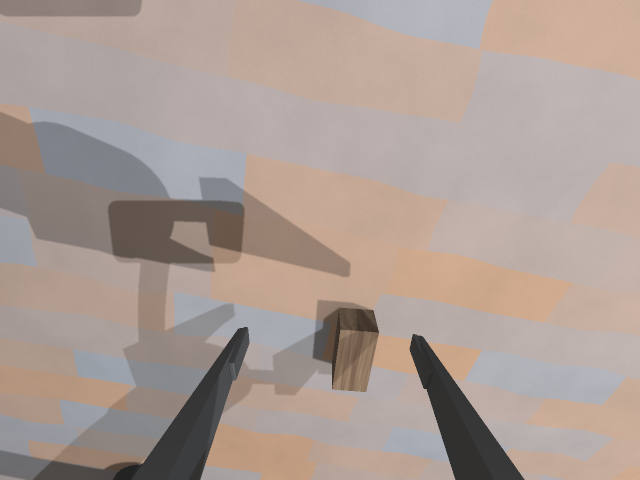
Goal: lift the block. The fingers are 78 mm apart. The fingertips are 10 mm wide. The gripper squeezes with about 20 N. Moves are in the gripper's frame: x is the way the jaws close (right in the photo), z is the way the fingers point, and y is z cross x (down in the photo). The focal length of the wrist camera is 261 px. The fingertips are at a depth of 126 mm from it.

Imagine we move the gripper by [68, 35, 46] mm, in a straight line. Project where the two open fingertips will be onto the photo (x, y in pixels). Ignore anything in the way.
[369, 328] and [482, 333]

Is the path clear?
No
